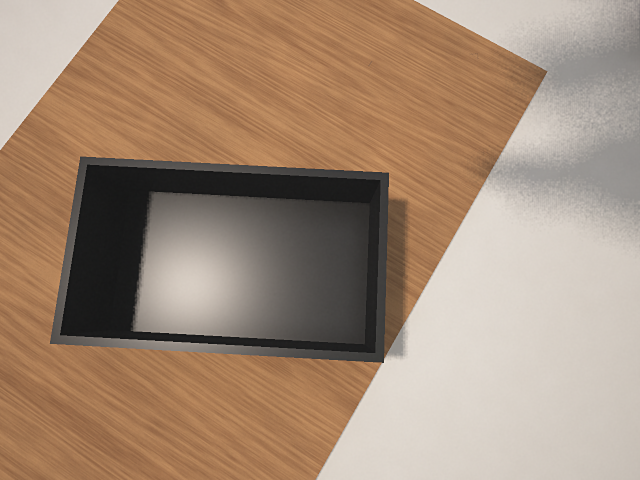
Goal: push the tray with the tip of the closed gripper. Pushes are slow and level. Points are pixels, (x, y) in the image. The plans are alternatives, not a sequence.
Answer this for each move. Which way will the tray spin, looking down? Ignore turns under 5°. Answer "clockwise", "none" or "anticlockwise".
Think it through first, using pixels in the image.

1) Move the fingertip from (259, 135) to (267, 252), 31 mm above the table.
Center of mass: (238, 262)
Looking along the push, its line passes 18 mm left of the center of mass.
Pushing on the left turns it clockwise.
Answer: clockwise

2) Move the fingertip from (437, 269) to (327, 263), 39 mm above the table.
Center of mass: (238, 262)
Looking along the push, its line passes 1 mm left of the center of mass.
That leaves almost no lever to turn it.
Answer: none
